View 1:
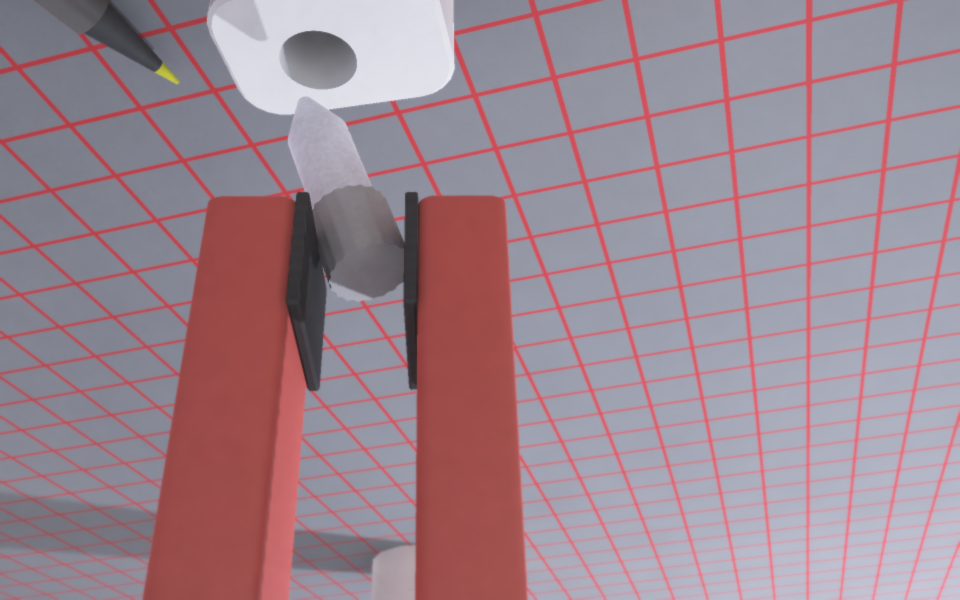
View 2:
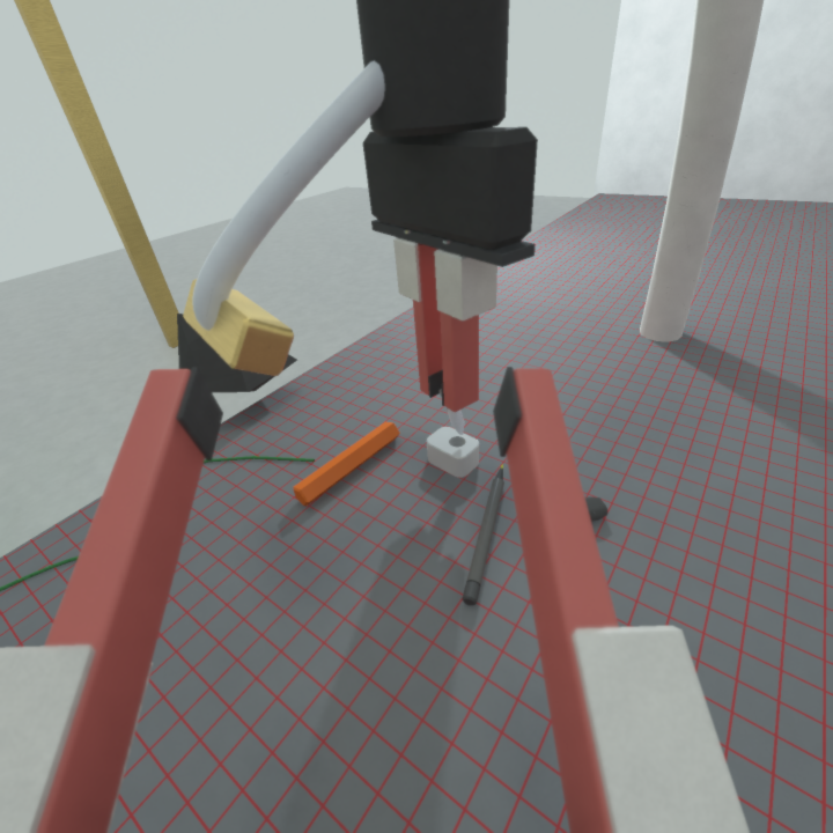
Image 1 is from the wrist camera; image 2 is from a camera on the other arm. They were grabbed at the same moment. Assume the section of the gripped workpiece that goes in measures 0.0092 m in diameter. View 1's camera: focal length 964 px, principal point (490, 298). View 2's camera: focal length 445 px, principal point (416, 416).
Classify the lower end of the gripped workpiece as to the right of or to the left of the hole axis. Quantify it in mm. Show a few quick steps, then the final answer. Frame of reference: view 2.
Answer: Leading end at (461, 434), hole at (457, 441)
Gap along the axis ≈ 6.4 mm
Pushed straight in, it lands at (461, 441)
Its miss has a component of 4.5 px to the right
Scale that way ≈ 1.39 px/mm
Offset = 4.5 / 1.39 = 3.2 mm
=> right, 3.2 mm

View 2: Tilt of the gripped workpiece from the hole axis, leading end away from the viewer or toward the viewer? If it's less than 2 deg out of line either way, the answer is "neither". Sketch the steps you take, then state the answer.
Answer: Leading end at (461, 434)
10 mm back along its center line: (457, 422)
If it were straight, that would be at (461, 423)
The difference has a component of 1.8 px away from the viewer
At about 0.86 px/mm, that's 1.8 / 0.86 = 2.1 mm
Its tail end leans asin(2.1 / 10) = 12° that way, so its leading end points toward the viewer
=> toward

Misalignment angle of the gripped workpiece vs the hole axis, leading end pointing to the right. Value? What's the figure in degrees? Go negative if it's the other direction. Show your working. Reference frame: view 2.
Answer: Leading end at (461, 434)
10 mm back along its center line: (457, 422)
If it were straight, that would be at (461, 423)
The difference has a component of 3.6 px to the left
At about 1.43 px/mm, that's 3.6 / 1.43 = 2.5 mm
Its tail end leans asin(2.5 / 10) = 14° that way, so its leading end points to the right
=> +14
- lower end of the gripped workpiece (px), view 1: (304, 102)
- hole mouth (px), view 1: (318, 61)
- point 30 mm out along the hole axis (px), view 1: (303, 209)
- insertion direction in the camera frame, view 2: [0.08, 0.81, 0.59]
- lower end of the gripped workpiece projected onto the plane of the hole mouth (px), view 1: (307, 73)
